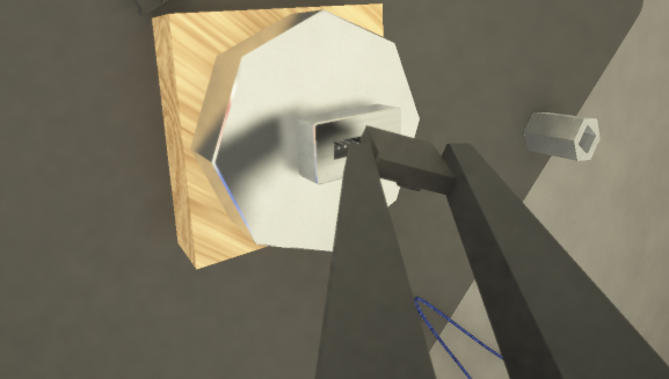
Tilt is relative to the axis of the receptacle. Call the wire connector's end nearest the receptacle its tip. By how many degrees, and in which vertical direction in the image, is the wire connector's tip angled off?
26° up

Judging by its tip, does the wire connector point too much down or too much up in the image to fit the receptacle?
up

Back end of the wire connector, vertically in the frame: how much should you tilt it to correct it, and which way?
26°, up

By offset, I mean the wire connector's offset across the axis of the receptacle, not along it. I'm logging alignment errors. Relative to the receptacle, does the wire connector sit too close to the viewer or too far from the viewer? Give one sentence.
It sits too far from the viewer.

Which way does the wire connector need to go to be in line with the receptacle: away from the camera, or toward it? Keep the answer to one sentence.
It needs to go toward the camera.

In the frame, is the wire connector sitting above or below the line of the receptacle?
Above

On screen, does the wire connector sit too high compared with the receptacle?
Yes

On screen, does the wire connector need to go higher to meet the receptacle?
No

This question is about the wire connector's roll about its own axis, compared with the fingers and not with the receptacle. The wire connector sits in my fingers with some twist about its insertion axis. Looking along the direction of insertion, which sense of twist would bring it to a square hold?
Counterclockwise

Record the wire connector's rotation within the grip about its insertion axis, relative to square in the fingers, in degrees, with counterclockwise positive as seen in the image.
-17°

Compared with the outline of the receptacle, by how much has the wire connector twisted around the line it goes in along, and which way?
Clockwise, 17°.

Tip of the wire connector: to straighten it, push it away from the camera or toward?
Toward

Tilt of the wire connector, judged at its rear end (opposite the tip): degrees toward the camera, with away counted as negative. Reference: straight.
20°
